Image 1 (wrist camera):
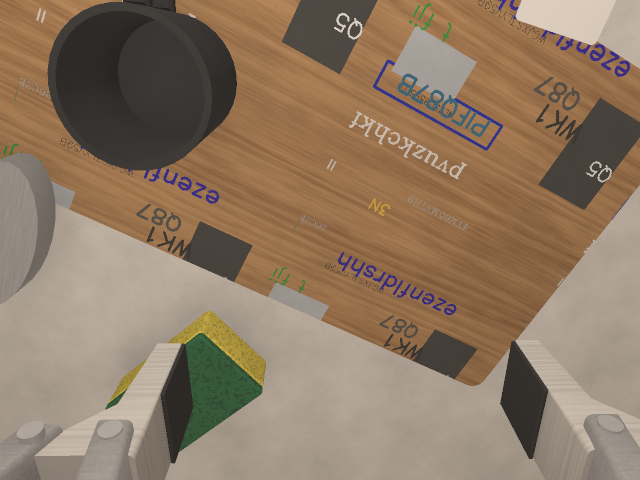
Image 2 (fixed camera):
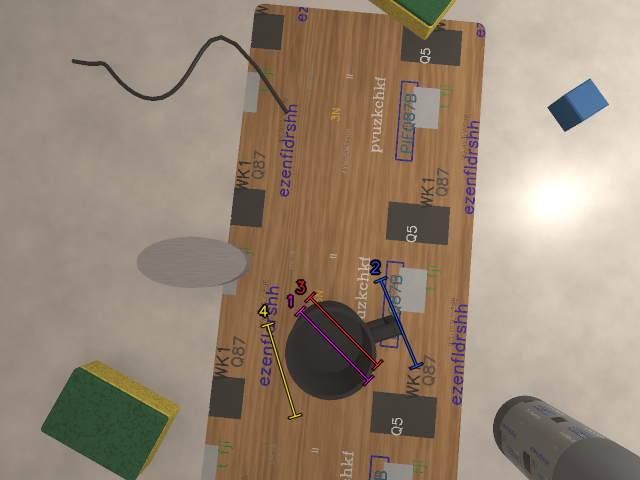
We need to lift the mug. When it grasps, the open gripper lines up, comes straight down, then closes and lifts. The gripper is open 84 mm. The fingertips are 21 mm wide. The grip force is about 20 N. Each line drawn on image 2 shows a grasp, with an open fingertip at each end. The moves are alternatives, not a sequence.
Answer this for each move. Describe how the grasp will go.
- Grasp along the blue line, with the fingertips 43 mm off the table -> It's held firmly, and lifts cleanly.
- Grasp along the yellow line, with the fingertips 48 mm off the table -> It slips out as the fingers close.
